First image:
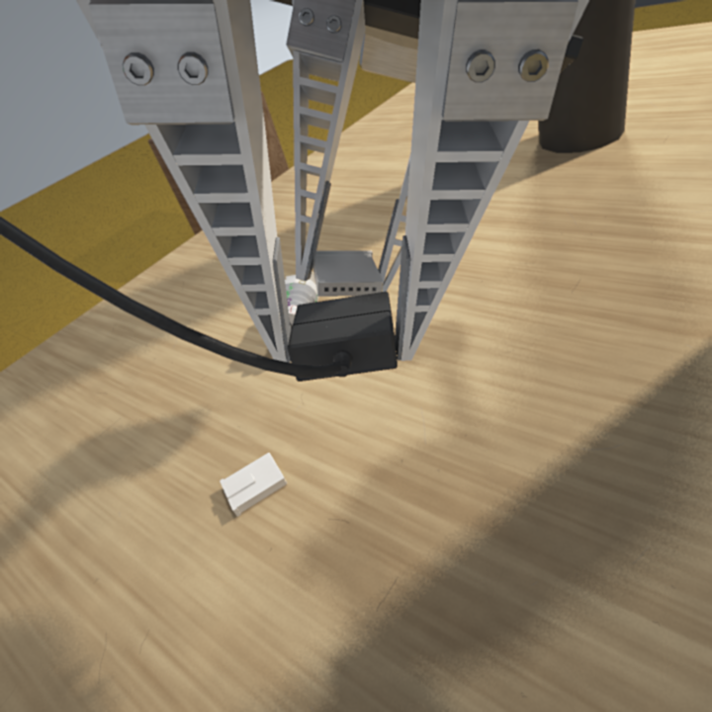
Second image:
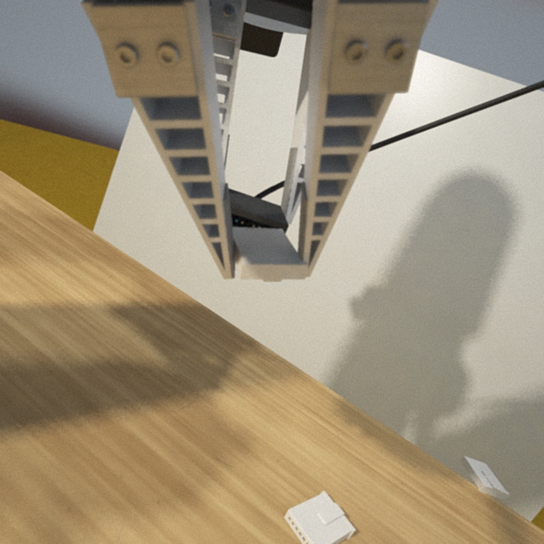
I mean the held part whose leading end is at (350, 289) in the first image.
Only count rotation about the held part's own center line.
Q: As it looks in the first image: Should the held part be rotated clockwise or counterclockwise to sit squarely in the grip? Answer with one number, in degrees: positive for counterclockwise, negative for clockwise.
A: -10
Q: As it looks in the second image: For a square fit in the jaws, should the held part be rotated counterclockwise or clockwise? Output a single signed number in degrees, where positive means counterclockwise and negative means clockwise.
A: 10
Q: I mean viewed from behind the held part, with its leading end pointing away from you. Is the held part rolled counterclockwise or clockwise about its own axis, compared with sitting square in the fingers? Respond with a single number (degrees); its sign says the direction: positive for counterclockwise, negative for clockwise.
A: -10
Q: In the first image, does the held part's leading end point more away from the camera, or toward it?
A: Toward
